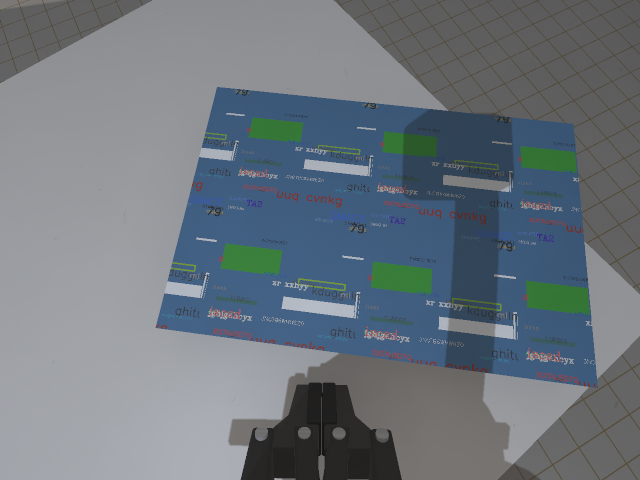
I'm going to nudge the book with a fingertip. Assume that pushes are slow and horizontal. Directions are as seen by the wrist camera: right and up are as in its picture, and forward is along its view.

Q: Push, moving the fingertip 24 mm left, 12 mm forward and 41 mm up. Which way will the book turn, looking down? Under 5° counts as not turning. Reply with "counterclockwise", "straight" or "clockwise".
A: clockwise

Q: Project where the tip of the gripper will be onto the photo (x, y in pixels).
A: [270, 298]

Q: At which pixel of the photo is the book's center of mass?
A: [378, 224]

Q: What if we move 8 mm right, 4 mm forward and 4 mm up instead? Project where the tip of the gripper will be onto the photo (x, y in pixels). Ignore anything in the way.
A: [339, 385]

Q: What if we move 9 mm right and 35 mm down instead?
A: [341, 478]

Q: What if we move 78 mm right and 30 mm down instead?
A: [502, 467]
